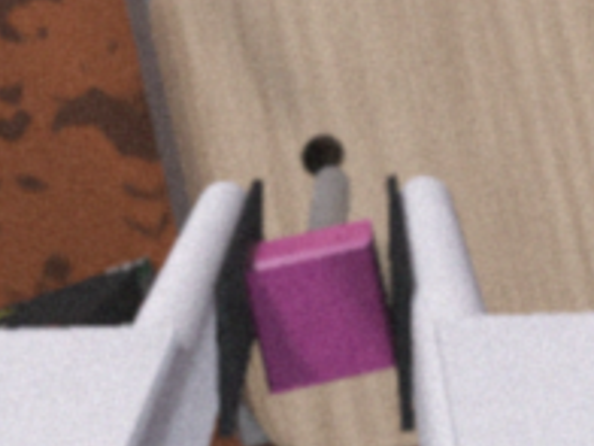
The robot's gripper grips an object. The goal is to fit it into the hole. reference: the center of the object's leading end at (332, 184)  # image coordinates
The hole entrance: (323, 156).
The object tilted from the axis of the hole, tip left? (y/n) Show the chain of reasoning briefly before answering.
Tip at (332, 184)
50 mm back along its center line: (322, 295)
If it were straight, that would be at (431, 191)
The difference has a component of 105.6 px left
At about 11.61 px/mm, that's 105.6 / 11.61 = 9.1 mm
Its tail end leans asin(9.1 / 50) = 10° that way, so its tip points right
Answer: No
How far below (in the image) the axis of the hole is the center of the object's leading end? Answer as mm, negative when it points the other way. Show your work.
Tip at (332, 184), hole at (323, 156)
Gap along the axis ≈ 5.5 mm
Pushed straight in, it lands at (324, 183)
Its miss has a component of 26.8 px toward the bottom of the picture
Scale that way ≈ 8.39 px/mm
Offset = 26.8 / 8.39 = 3.2 mm
Answer: 3.2
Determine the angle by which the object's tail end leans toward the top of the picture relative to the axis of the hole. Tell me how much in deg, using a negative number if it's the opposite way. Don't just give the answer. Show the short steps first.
Tip at (332, 184)
50 mm back along its center line: (322, 295)
If it were straight, that would be at (431, 191)
The difference has a component of 103.6 px toward the bottom of the picture
At about 12.0 px/mm, that's 103.6 / 12.0 = 8.6 mm
Its tail end leans asin(8.6 / 50) = 10° that way, so its tip points toward the top of the picture
Answer: -10
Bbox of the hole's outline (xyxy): [302, 134, 345, 179]
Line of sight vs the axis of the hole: 9°
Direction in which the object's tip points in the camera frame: [-0.03, -0.06, 1.00]
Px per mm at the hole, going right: 8.2
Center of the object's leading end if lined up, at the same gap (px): (331, 156)
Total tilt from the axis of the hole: 15°
